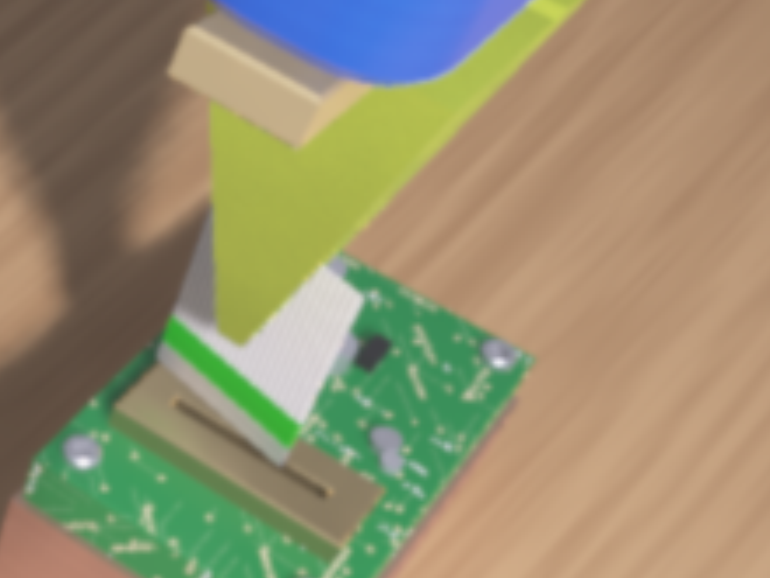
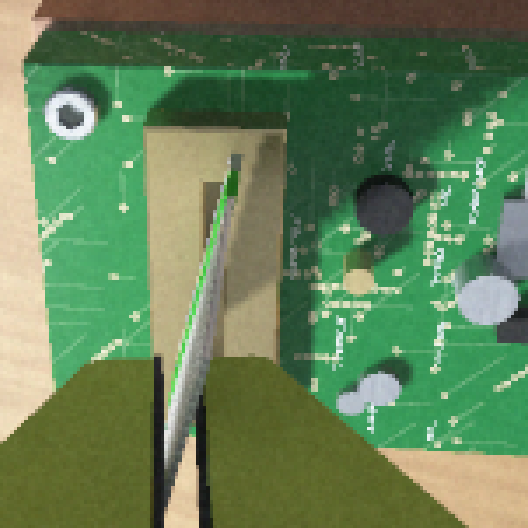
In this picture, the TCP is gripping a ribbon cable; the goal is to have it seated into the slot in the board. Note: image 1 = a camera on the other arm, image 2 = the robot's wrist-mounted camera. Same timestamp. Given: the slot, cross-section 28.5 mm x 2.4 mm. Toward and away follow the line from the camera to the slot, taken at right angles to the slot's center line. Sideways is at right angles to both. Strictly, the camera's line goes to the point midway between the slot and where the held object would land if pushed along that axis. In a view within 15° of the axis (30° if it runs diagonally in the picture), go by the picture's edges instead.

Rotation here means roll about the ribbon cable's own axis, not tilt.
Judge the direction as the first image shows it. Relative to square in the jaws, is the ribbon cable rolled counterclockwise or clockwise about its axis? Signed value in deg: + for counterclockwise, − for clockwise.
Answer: -13
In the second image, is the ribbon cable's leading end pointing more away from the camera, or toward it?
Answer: away
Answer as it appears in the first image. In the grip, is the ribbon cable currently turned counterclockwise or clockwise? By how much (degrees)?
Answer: clockwise, 13°
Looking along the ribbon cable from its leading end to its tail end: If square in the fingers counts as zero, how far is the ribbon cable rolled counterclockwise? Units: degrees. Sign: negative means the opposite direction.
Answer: 13
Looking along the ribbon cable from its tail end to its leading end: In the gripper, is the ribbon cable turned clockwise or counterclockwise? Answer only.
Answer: clockwise
